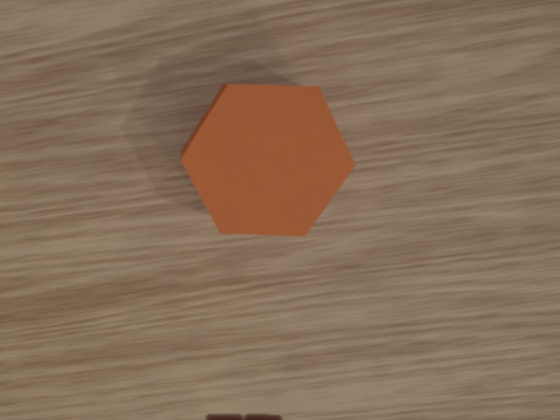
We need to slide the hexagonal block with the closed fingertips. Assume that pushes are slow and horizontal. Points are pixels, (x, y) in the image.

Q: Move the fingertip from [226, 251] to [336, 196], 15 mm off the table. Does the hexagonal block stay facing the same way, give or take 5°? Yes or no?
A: No
